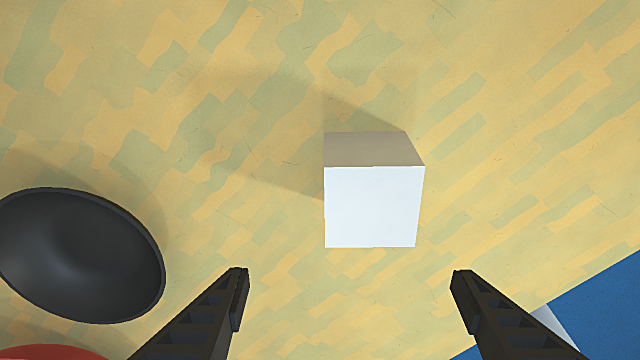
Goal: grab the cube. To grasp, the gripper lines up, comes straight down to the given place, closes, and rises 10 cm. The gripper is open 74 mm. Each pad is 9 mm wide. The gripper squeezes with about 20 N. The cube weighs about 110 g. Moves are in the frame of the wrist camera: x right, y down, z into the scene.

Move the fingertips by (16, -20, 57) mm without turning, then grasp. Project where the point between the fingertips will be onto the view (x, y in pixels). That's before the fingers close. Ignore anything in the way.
(371, 210)

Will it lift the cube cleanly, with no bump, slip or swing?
Yes
